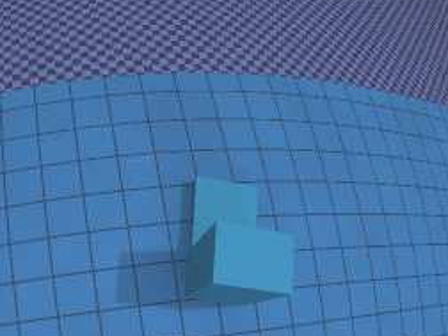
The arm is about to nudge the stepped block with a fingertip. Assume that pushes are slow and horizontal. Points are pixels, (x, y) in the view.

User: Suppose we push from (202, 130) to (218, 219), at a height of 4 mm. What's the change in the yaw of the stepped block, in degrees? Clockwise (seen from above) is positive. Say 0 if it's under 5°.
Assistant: 0
